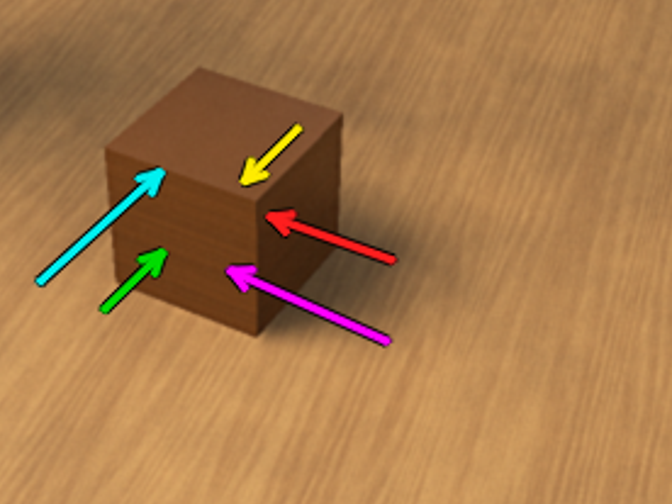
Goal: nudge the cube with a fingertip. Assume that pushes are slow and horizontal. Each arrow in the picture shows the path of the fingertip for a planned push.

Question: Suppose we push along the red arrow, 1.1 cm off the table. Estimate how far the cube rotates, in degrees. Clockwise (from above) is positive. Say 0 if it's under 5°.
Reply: -35
